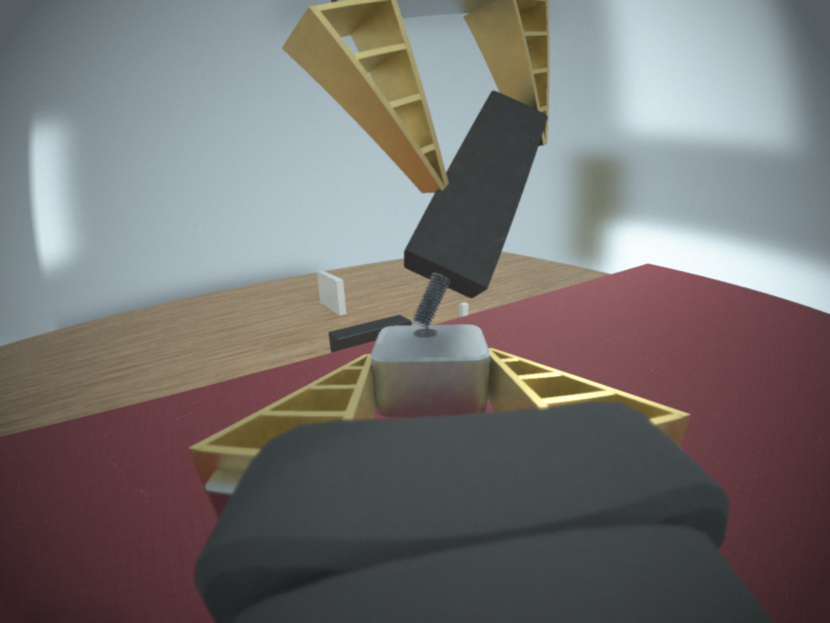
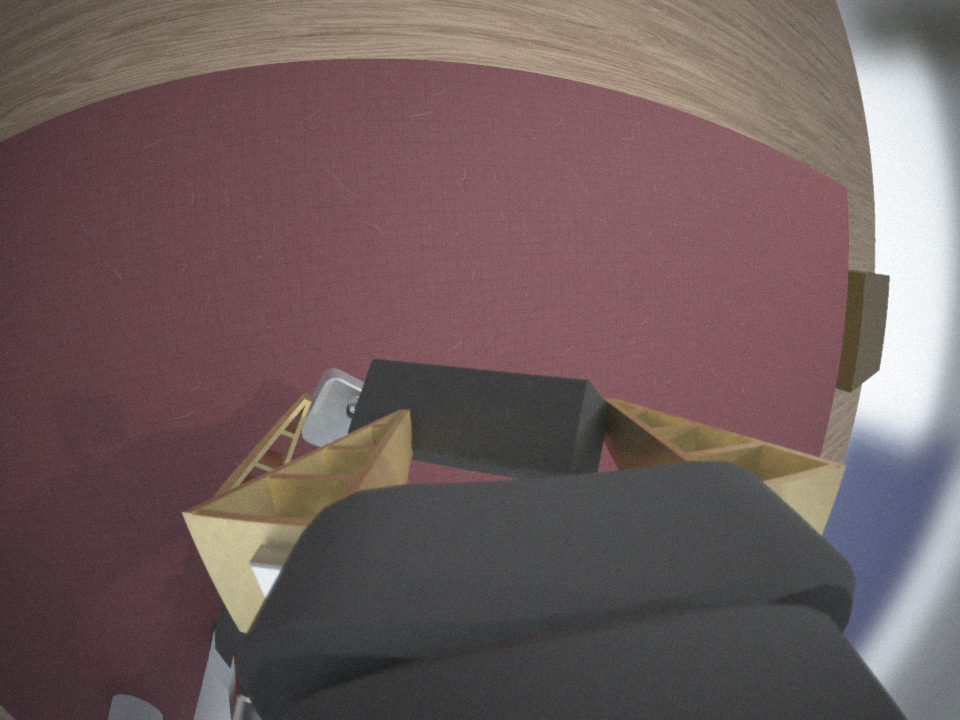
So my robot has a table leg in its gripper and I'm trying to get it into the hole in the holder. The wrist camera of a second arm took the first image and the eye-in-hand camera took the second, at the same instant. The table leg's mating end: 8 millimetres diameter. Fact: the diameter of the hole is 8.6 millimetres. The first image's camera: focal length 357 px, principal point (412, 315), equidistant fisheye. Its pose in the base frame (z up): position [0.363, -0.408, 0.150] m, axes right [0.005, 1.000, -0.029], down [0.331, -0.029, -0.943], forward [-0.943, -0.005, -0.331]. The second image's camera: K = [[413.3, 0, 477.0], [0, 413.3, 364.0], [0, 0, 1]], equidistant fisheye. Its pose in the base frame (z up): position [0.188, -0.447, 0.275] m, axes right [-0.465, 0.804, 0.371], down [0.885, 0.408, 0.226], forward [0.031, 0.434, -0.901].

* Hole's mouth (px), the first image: (425, 332)
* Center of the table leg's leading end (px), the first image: (419, 325)
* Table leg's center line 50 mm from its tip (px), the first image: (470, 214)
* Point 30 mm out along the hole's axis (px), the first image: (422, 254)
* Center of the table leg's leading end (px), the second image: (355, 404)
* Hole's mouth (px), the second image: (355, 410)
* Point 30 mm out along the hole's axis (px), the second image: (364, 434)
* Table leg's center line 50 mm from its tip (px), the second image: (443, 418)
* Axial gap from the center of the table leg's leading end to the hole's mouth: 2.2 mm
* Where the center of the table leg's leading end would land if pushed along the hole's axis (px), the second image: (354, 403)
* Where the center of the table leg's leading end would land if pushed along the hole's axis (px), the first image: (420, 330)

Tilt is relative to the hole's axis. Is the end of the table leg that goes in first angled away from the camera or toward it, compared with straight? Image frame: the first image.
toward

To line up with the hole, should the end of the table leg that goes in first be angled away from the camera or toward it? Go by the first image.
away

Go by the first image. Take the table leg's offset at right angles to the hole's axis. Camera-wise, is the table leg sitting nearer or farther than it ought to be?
farther

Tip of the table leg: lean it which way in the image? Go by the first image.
Right

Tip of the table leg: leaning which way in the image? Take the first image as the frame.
Left
